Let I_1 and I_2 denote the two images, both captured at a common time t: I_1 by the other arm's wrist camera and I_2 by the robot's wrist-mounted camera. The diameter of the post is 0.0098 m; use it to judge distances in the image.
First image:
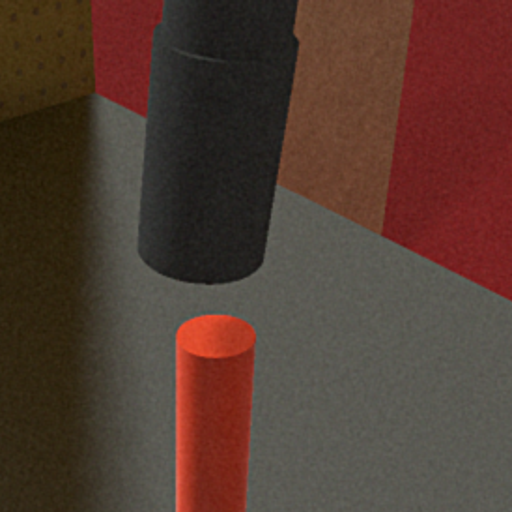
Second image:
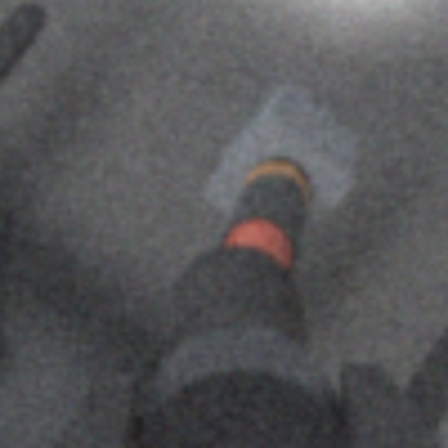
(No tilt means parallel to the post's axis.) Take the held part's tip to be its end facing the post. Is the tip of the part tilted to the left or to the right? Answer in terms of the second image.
The tip is tilted to the left.
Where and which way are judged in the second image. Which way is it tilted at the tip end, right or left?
left
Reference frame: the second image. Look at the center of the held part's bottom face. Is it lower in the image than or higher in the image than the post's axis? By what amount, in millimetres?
higher, 3.6 mm
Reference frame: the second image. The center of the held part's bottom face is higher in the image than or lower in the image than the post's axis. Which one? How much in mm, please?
higher, 3.6 mm
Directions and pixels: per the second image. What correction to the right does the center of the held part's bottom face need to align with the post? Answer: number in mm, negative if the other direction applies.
-0.3
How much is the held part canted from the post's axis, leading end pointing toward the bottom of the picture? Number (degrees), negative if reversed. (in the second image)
-3.4
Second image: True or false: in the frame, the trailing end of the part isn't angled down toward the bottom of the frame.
False
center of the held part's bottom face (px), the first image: (200, 253)
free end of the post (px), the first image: (216, 335)
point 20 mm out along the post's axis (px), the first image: (220, 179)
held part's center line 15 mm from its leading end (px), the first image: (215, 128)
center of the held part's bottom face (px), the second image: (236, 304)
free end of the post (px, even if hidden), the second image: (238, 316)
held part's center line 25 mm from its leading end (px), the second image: (238, 366)
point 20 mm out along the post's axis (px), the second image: (227, 353)
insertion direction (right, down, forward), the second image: [0.12, -0.12, 0.99]
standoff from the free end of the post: 9.5 mm
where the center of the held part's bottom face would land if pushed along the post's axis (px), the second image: (241, 288)
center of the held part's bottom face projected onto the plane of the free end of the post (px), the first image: (199, 322)
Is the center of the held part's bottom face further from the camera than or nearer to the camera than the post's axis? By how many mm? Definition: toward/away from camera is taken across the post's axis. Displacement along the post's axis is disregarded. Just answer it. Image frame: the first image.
further, 2.9 mm
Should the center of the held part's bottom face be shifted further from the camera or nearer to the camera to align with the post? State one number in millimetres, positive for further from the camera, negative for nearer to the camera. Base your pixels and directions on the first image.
-2.9
